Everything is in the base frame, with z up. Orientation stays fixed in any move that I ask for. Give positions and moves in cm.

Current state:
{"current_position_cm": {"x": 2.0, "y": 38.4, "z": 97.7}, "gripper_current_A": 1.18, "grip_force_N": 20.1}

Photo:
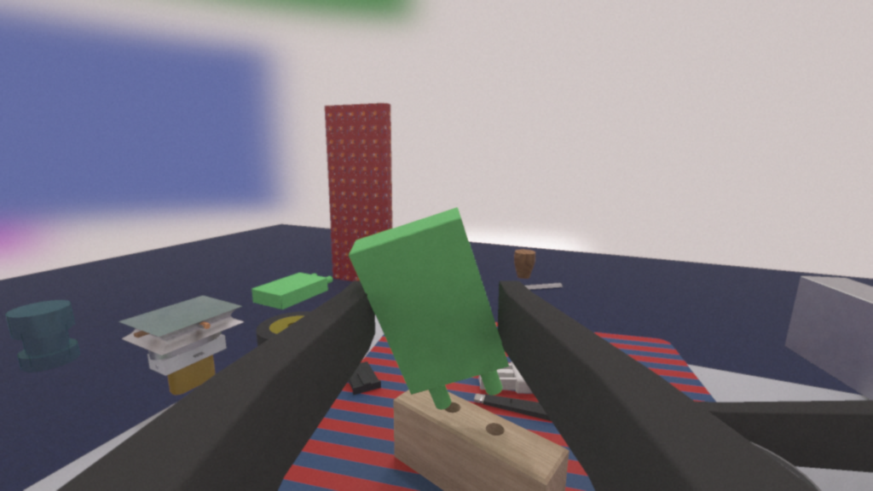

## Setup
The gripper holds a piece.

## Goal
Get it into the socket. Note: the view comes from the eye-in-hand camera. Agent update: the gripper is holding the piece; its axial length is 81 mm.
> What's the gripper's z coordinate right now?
97.7
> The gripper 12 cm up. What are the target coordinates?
{"x": 2.0, "y": 38.4, "z": 109.7}
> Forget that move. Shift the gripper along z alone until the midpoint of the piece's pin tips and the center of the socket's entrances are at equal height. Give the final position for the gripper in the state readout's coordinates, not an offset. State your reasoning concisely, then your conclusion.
Now at {"x": 2.0, "y": 38.4, "z": 97.7}
Move by {"x": 0.0, "y": 0.0, "z": -1.2}
x: 2.0 + 0.0 = 2.0
y: 38.4 + 0.0 = 38.4
z: 97.7 - 1.2 = 96.5
So: {"x": 2.0, "y": 38.4, "z": 96.5}
